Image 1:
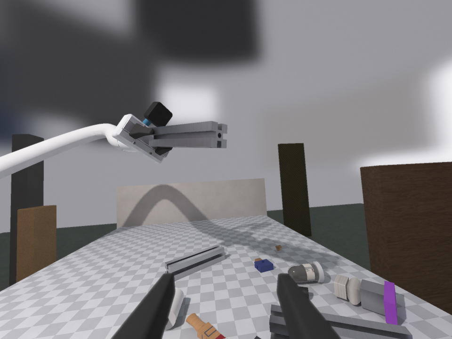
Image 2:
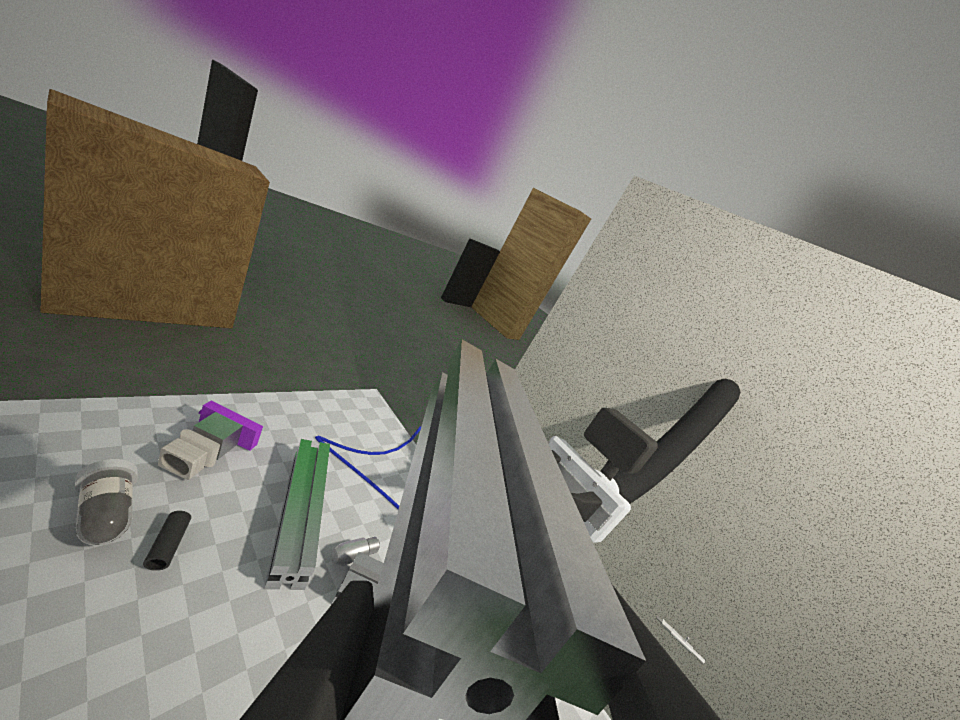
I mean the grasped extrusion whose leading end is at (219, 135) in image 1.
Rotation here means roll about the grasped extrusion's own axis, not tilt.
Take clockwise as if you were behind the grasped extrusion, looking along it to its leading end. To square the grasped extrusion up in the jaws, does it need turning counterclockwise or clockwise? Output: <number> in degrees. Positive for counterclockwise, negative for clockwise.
30.8
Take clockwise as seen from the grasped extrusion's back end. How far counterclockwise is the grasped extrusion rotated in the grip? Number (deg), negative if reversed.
-30.8
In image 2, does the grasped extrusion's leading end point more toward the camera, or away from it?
away
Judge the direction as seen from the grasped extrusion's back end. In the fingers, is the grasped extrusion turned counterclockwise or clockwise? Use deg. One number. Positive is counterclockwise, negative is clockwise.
-30.8
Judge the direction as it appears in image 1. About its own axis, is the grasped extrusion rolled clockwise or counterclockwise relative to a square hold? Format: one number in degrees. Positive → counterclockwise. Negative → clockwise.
30.8
